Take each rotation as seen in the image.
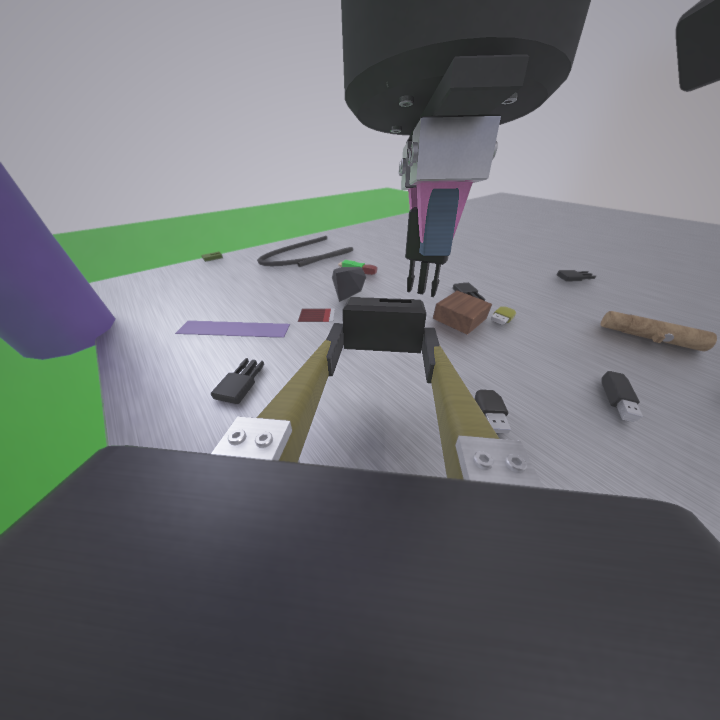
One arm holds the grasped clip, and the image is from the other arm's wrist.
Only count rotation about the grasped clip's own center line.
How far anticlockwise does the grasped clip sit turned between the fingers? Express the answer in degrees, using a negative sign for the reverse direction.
-28
